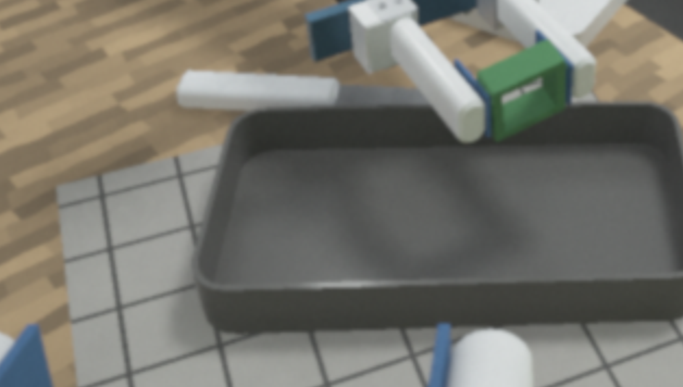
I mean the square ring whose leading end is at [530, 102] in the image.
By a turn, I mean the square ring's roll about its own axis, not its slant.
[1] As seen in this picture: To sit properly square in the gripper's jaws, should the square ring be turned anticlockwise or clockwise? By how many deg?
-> Clockwise, 9°
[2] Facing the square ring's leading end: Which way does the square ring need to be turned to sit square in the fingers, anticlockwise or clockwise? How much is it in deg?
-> Clockwise, 9°
